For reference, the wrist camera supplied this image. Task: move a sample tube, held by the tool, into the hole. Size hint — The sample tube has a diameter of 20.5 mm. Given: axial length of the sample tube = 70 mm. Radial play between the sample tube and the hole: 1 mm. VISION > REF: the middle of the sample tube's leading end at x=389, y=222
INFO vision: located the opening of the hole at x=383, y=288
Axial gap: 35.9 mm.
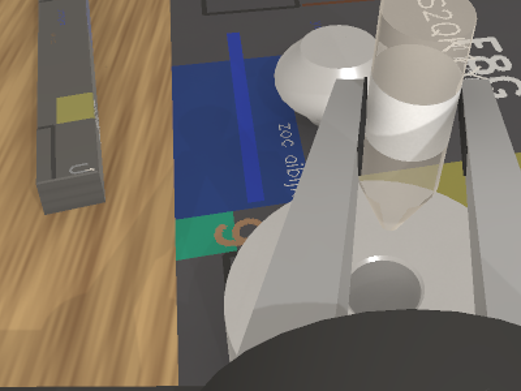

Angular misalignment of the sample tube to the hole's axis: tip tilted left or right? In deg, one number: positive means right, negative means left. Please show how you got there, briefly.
Tip at x=389, y=222
50 mm back along its center line: x=415, y=82
If it were straight, that would be at x=399, y=70
The difference has a component of 17.0 px right
At about 4.41 px/mm, that's 17.0 / 4.41 = 3.9 mm
Its tail end leans asin(3.9 / 50) = 4° that way, so its tip points left
Final answer: -4
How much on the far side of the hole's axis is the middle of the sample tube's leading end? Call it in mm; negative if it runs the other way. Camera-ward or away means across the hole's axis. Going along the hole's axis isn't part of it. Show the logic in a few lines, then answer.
Tip at x=389, y=222, hole at x=383, y=288
Gap along the axis ≈ 35.9 mm
Pushed straight in, it lands at x=384, y=309
Its miss has a component of 21.2 px toward the camera
Scale that way ≈ 2.85 px/mm
Offset = 21.2 / 2.85 = 7.4 mm
Final answer: -7.4
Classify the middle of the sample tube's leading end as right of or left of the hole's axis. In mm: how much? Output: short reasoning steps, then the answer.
Tip at x=389, y=222, hole at x=383, y=288
Gap along the axis ≈ 35.9 mm
Pushed straight in, it lands at x=384, y=309
Its miss has a component of 2.1 px right
Scale that way ≈ 3.41 px/mm
Offset = 2.1 / 3.41 = 0.6 mm
Final answer: right, 0.6 mm
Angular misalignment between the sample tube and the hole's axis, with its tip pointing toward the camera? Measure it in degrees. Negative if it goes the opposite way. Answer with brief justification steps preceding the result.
If it were straight, the sample tube would be seen about 43° from end-on
It's seen about 39° from end-on
Its tail end leans 43 - 39 = 4° toward the camera, so its tip points away from the camera
Final answer: -4
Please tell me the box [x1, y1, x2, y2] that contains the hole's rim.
[345, 258, 421, 320]
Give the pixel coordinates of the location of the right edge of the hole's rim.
x=421, y=290
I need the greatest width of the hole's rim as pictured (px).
76 px
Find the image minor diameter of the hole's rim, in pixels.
62 px
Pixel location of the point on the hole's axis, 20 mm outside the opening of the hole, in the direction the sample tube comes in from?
x=386, y=242
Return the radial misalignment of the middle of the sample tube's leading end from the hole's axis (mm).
7.5 mm
